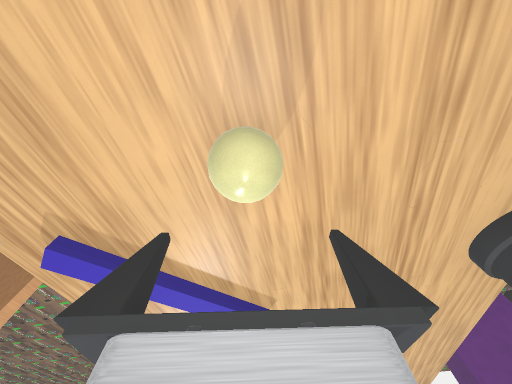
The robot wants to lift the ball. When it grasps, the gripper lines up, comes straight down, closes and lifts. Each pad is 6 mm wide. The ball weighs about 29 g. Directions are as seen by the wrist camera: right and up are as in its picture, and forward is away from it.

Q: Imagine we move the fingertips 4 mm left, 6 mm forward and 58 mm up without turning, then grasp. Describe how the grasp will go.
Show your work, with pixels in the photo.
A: Open fingertips: [167, 128] and [319, 128]
Their height above the table: 20 mm
Way in: clear.
The fingers overlap it by 15 mm from their tips.
They meet a corner or a slope.
That's too steep for friction to hold.
Answer: It slips out as the fingers close.
